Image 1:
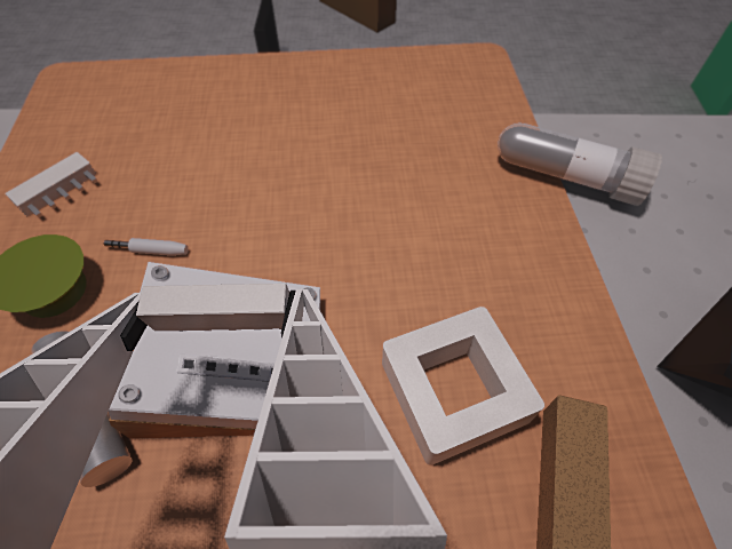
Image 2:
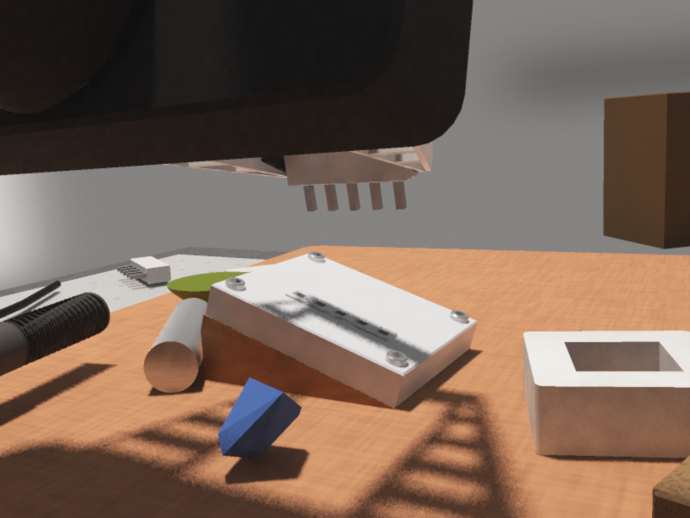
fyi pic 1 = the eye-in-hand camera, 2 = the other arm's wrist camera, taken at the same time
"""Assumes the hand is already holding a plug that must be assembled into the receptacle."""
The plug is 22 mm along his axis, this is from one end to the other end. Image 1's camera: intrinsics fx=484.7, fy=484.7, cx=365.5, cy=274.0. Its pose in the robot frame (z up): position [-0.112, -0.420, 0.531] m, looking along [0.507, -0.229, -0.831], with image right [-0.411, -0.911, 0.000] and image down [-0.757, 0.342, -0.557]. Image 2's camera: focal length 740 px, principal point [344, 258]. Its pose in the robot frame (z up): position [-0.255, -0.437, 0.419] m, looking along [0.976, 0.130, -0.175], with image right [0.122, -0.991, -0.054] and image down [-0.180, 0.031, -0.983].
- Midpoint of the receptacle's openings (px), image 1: [233, 367]
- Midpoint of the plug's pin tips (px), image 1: [233, 326]
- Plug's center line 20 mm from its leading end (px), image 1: [213, 301]
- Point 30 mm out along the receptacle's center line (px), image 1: [242, 332]
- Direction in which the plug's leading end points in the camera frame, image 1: [0.03, 0.45, 0.89]
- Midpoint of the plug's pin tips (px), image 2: [355, 209]
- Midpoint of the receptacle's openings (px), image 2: [340, 312]
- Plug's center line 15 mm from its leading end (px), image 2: [348, 161]
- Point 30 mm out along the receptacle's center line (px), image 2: [361, 224]
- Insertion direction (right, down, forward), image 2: [-0.22, 0.92, 0.32]
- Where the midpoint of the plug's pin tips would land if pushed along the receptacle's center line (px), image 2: [331, 308]
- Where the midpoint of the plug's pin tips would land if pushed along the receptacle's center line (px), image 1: [224, 367]
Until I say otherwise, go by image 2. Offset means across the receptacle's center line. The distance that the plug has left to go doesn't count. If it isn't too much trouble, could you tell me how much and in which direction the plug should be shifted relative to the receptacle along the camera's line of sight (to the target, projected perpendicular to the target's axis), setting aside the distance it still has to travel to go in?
1.1 mm toward the camera
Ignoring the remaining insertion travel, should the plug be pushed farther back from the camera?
No.
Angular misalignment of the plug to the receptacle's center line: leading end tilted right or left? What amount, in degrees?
Right, 20.9°
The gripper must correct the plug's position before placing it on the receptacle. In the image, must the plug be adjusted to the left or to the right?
To the right
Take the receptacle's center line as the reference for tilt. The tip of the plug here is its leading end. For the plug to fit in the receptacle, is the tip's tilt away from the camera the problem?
No
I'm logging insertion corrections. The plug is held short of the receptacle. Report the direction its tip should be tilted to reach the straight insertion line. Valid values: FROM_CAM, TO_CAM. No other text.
FROM_CAM
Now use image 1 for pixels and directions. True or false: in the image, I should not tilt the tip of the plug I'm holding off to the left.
False
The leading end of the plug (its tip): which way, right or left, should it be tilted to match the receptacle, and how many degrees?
Left, 19.2°
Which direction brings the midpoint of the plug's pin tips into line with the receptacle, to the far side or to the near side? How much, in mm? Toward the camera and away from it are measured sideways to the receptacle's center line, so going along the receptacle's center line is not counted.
Far side, 0.6 mm
